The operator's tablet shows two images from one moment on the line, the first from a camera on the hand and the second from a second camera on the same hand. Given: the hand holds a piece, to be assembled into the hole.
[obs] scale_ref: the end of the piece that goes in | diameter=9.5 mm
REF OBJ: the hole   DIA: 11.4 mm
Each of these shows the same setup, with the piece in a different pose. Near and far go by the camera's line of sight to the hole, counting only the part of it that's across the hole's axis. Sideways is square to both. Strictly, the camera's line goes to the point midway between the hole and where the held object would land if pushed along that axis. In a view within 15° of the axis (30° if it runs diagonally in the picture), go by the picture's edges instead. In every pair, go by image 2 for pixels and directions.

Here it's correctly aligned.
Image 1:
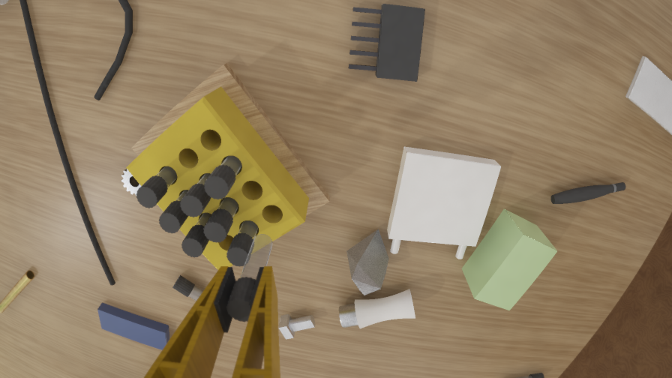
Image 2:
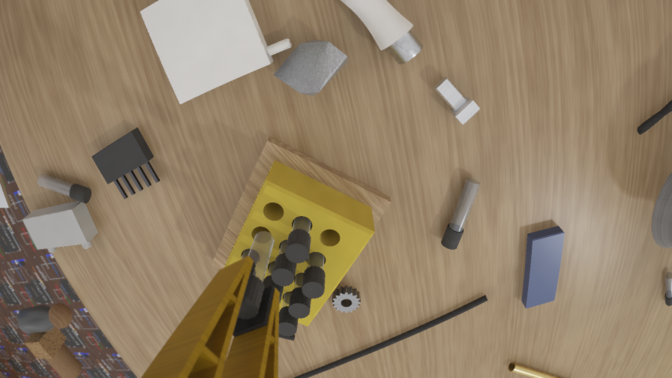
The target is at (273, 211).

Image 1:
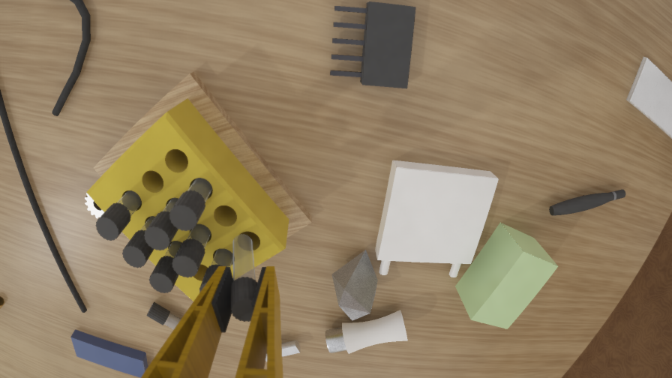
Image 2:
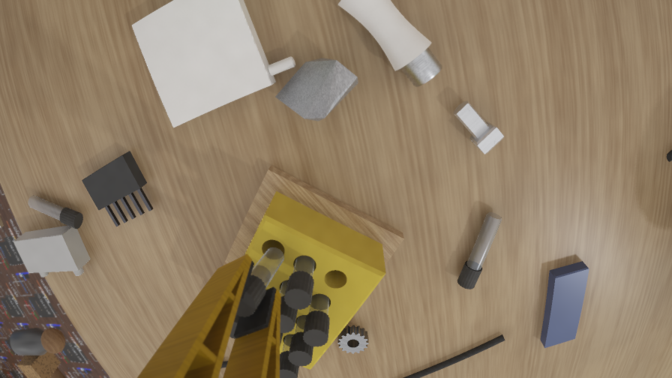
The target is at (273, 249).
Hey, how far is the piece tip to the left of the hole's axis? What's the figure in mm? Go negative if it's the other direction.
-1.9

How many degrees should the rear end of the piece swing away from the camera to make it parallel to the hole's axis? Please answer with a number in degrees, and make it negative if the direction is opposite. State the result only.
7.7

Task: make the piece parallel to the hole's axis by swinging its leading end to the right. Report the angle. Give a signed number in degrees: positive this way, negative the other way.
-7.6
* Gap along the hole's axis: 1.0 mm

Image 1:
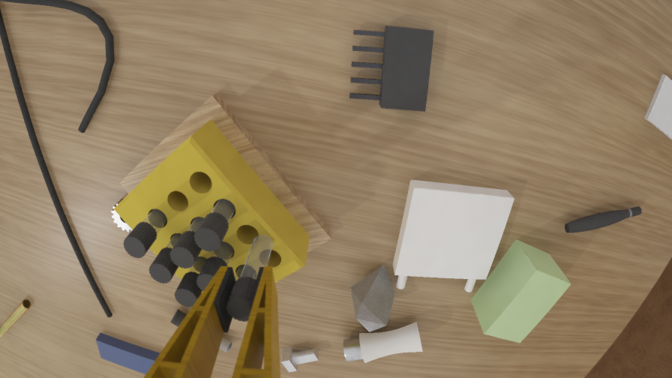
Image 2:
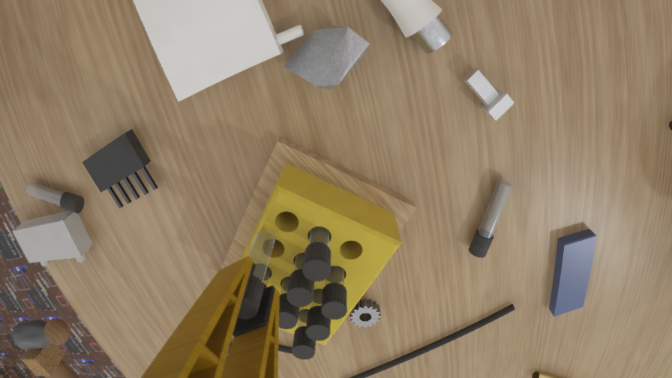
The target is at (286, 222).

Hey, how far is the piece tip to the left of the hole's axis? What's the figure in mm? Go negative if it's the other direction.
7.7

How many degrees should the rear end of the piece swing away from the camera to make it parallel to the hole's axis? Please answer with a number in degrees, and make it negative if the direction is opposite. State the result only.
-0.6

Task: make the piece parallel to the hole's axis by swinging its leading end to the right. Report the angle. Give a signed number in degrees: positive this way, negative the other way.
-0.6
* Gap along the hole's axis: 3.9 mm

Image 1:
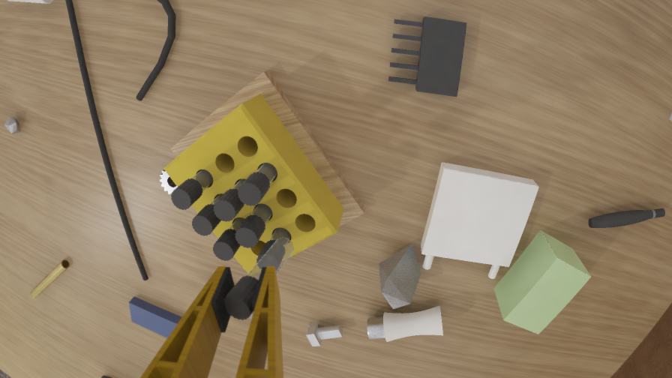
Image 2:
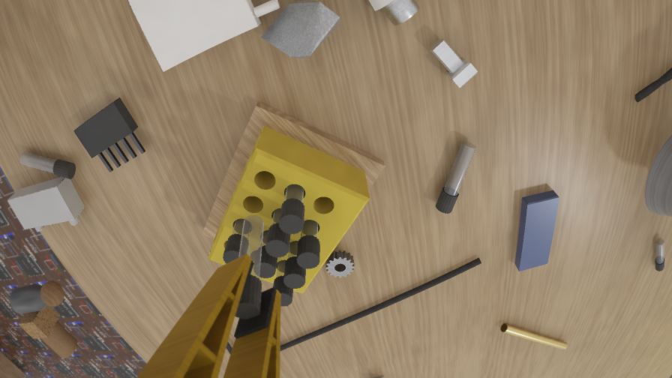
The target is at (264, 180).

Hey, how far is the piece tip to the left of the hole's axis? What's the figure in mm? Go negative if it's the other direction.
0.4

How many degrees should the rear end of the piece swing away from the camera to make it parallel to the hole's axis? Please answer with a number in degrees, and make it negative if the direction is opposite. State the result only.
-6.4

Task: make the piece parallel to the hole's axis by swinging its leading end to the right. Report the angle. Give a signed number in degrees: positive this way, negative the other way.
4.8
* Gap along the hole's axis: 29.3 mm
